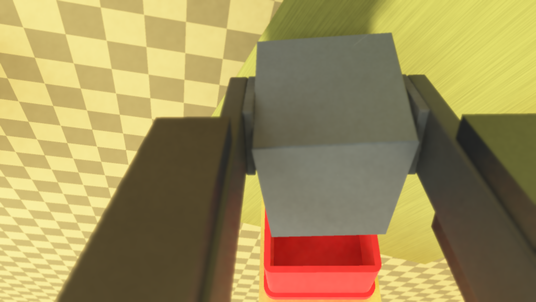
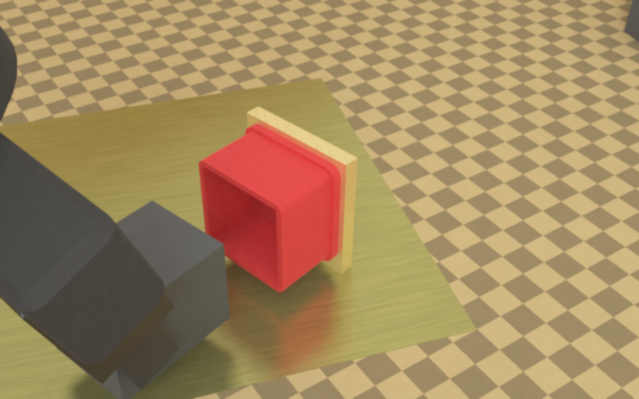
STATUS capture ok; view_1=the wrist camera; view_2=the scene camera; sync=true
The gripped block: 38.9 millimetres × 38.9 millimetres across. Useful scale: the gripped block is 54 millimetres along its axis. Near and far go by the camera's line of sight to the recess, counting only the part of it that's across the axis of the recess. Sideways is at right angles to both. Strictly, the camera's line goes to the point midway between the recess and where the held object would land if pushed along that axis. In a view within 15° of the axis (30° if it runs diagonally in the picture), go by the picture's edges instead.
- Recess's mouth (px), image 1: (319,217)
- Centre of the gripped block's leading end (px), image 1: (324,186)
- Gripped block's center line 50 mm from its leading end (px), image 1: (327,94)
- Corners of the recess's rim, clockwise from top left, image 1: (271,177), (362,175), (375,265), (270,266)
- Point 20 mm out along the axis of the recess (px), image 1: (321,195)
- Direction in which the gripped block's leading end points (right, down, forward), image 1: [0.10, 0.57, 0.82]
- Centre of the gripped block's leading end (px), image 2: (191,259)
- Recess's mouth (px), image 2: (240,227)
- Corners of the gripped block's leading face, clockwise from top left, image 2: (152,199), (224,244), (230,317), (163,272)
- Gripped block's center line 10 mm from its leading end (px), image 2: (172,272)
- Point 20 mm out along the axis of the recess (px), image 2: (204,251)
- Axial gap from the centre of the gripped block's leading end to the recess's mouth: 26 mm
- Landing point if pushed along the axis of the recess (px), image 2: (239,227)
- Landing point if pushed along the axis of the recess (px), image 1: (321,216)
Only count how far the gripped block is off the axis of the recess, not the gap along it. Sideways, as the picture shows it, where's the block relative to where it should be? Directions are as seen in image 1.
Too far right
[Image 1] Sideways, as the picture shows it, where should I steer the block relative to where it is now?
Further left
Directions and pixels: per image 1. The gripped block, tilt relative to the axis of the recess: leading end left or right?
Right
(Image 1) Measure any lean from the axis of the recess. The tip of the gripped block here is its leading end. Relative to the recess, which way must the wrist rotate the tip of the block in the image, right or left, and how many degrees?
Left, 2.0 degrees
